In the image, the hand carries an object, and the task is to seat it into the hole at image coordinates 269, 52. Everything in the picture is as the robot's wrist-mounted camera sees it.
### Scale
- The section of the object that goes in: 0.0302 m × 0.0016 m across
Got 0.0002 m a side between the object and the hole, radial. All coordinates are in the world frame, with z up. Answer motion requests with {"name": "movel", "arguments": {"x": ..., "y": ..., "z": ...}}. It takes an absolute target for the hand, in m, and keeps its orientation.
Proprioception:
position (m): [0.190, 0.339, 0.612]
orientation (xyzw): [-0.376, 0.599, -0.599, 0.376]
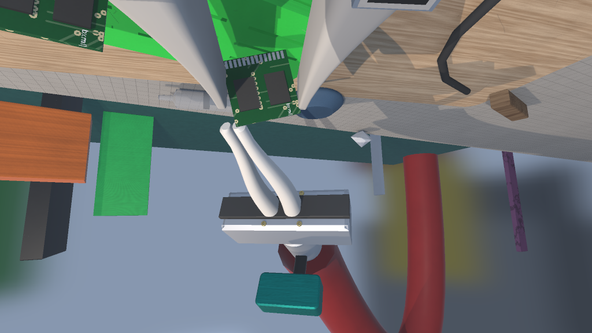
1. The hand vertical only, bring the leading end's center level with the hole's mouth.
{"name": "movel", "arguments": {"x": 0.190, "y": 0.339, "z": 0.608}}
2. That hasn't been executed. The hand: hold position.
{"name": "movel", "arguments": {"x": 0.190, "y": 0.339, "z": 0.612}}
